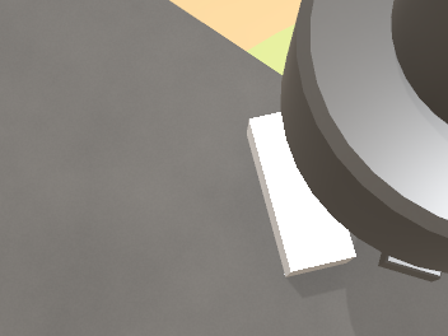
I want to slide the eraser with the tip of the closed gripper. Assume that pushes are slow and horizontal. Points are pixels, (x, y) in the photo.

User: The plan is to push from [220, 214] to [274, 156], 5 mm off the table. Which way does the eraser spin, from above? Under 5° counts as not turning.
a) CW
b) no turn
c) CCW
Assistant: a
